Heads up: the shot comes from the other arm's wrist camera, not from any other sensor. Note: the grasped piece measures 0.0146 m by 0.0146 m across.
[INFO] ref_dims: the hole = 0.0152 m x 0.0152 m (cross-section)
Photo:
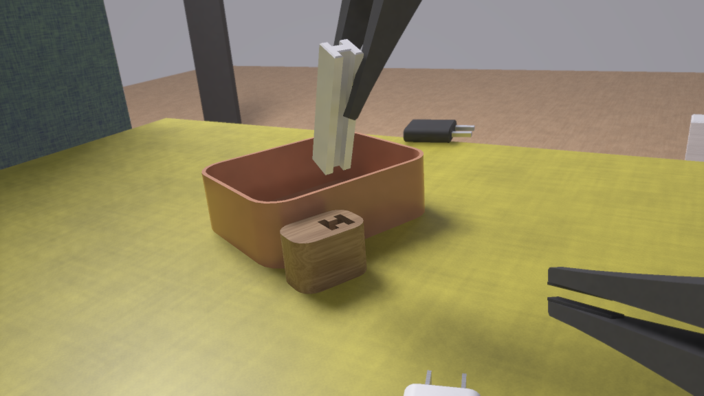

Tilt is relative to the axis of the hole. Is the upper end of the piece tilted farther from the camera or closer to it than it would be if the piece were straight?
closer
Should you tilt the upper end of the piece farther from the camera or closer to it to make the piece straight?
farther
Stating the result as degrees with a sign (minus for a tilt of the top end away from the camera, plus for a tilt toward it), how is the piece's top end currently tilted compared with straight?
+19.5°
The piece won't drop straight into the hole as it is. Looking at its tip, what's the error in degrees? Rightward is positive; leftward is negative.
-8.2°
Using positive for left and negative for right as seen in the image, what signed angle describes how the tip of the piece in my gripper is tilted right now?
8.2°
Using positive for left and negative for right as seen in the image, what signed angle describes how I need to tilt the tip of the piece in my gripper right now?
-8.2°
